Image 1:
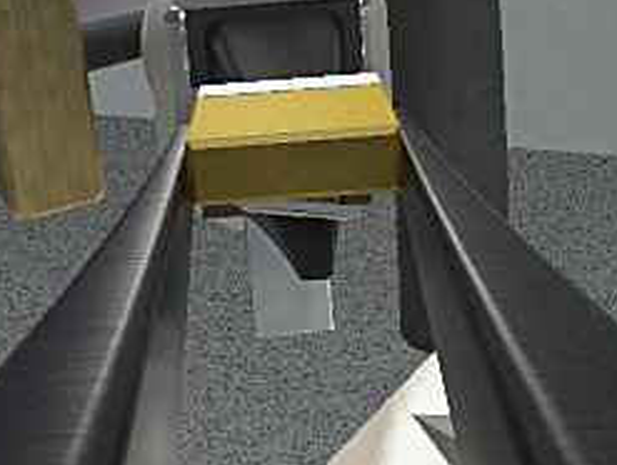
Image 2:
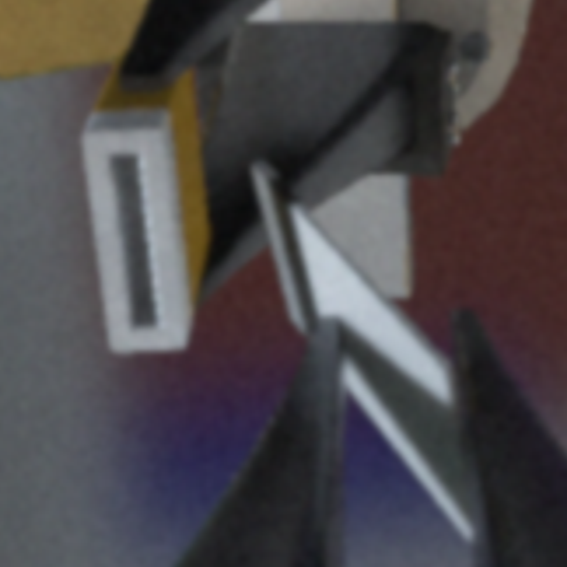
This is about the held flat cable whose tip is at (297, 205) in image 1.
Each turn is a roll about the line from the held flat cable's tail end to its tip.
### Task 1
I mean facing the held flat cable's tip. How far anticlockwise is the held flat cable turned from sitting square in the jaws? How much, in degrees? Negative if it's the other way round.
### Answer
-9.2
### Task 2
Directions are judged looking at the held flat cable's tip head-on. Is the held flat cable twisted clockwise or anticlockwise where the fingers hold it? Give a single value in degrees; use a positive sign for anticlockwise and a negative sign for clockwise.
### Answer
-9.2
